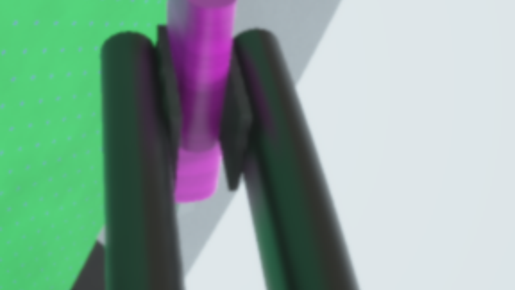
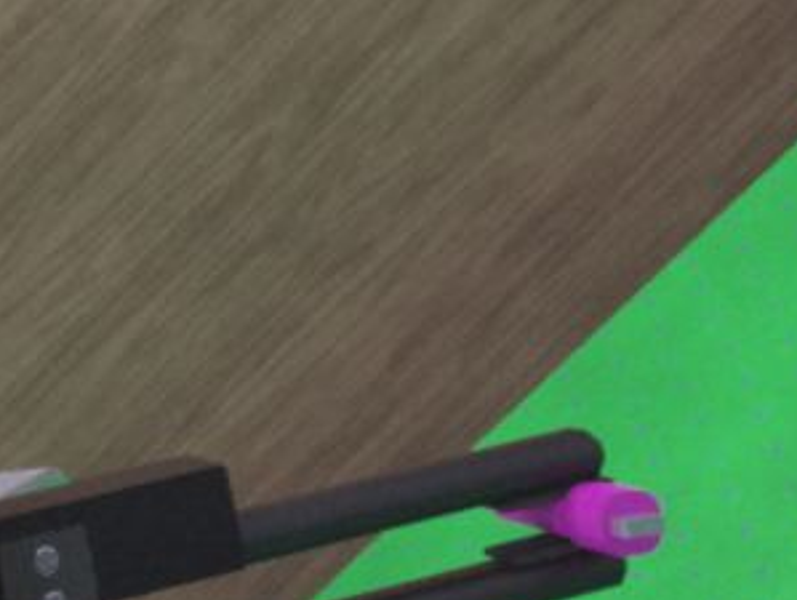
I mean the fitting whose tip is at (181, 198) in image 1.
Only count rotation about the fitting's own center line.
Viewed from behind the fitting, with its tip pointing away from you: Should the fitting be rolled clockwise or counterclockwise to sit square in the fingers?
clockwise
